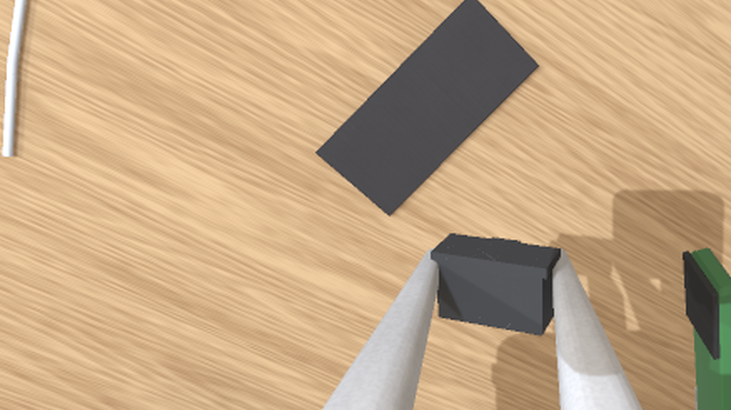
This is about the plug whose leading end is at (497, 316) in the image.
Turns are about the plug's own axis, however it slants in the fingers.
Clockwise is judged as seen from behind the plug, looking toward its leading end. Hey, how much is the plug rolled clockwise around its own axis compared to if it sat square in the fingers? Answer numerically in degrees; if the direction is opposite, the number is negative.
19

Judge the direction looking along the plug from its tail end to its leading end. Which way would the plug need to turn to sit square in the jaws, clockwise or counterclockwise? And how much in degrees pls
counterclockwise, 19°

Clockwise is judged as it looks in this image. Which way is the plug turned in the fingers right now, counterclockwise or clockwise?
clockwise

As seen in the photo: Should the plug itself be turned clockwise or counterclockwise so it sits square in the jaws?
counterclockwise
